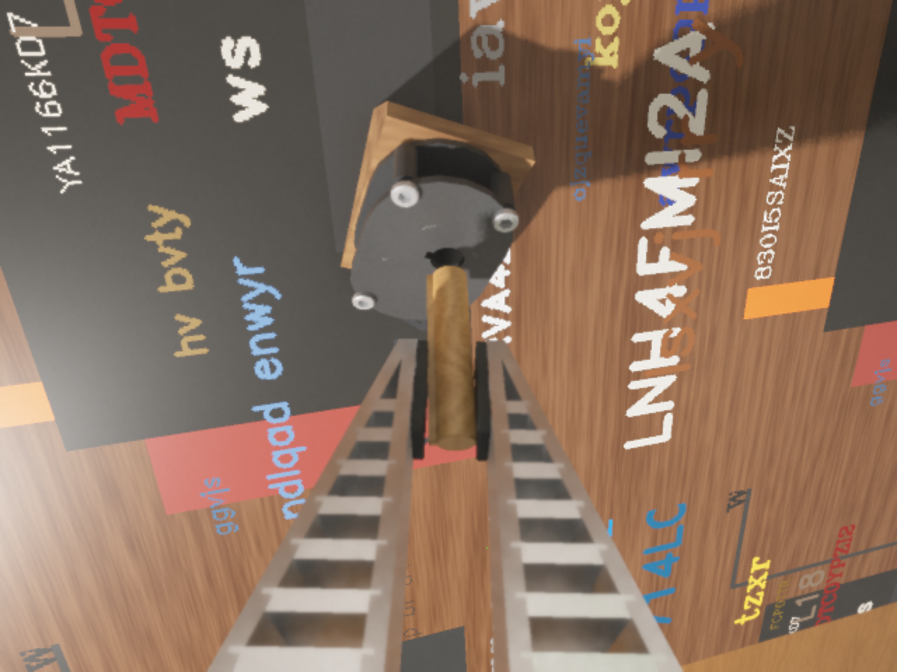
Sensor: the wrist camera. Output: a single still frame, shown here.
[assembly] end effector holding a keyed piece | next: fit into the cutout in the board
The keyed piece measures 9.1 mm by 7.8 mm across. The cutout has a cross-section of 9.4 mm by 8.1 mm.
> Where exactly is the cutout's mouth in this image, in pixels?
(447, 259)
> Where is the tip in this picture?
(449, 276)
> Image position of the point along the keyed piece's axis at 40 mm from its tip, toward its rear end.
(456, 441)
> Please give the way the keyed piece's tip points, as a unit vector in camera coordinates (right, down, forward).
[-0.03, -0.83, 0.55]
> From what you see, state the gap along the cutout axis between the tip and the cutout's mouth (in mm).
5.9 mm
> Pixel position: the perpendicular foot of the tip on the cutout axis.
(448, 278)
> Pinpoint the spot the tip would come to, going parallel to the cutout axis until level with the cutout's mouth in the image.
(448, 256)
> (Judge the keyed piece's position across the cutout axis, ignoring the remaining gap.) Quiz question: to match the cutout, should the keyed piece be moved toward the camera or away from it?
Away from it
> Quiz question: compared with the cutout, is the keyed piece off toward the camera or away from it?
Toward it
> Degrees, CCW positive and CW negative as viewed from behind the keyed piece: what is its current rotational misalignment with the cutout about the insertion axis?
20°
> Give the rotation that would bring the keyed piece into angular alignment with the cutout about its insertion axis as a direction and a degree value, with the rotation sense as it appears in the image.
clockwise 20 deg
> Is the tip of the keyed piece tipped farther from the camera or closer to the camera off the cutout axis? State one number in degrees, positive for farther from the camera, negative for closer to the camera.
0
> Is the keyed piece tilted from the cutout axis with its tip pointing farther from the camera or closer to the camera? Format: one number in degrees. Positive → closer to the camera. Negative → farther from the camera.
0
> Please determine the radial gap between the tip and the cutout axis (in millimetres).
1.0 mm
